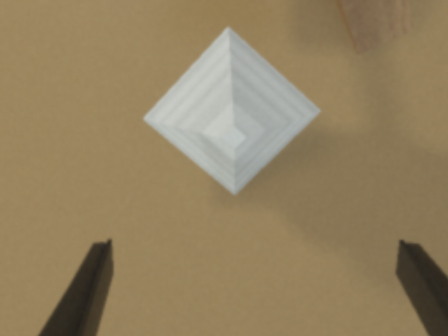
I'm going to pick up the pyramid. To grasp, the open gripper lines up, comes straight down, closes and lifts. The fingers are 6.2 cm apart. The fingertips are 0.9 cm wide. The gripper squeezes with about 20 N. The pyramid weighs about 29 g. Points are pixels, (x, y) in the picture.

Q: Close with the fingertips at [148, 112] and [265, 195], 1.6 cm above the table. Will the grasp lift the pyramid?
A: No.
